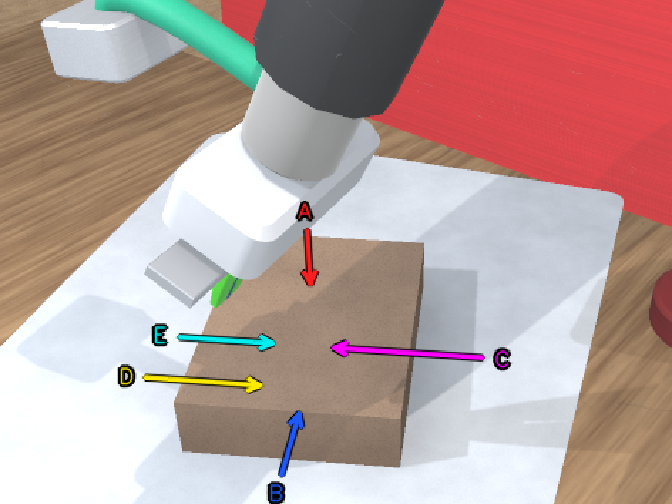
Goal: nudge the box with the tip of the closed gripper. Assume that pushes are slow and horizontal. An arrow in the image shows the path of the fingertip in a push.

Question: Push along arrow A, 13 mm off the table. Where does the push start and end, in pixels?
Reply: From (307, 230) to (310, 283)

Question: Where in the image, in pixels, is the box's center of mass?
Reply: (313, 338)

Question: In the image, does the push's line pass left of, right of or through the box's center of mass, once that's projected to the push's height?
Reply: Through it

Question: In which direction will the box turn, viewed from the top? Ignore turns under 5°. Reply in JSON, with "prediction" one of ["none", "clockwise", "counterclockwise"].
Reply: {"prediction": "none"}
